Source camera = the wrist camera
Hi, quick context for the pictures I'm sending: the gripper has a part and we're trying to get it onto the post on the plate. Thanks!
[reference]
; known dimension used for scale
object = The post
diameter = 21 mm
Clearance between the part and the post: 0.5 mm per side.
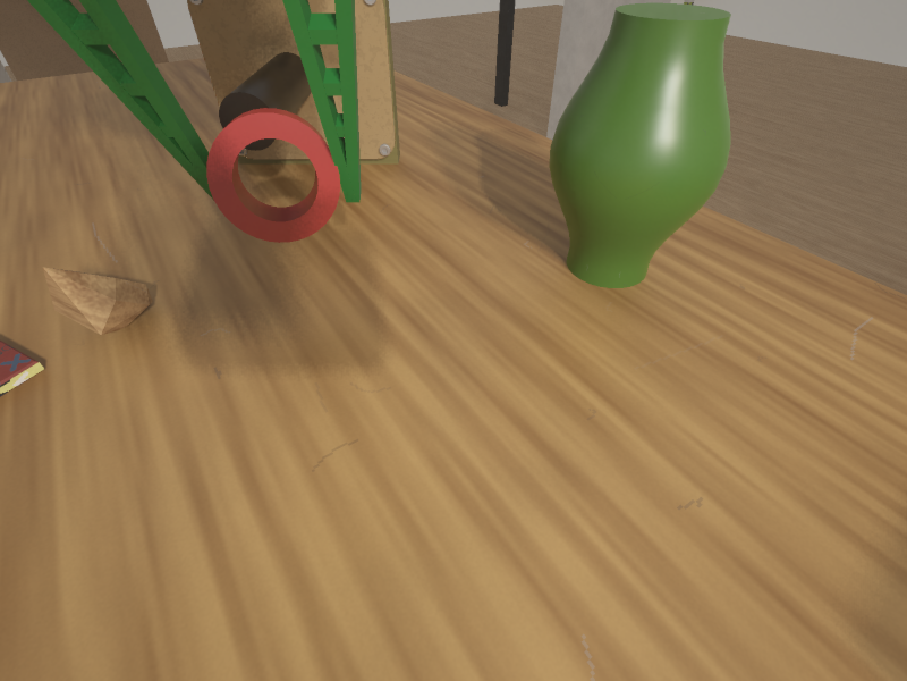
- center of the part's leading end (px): (277, 170)
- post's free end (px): (248, 122)
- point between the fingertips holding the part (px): (288, 196)
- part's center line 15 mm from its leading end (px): (276, 180)
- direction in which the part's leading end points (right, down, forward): [-0.29, -0.48, 0.83]
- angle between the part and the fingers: 56°
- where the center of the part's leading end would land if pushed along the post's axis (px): (311, 120)
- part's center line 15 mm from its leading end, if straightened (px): (262, 192)
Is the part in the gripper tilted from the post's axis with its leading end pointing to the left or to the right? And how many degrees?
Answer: left, 17°
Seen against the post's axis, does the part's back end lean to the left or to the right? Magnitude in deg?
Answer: right, 17°
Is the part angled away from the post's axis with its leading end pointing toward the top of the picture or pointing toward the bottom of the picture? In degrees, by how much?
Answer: down, 12°
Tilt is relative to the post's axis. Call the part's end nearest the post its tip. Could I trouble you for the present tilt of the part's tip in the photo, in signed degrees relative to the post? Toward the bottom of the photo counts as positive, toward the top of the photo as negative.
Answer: +12°
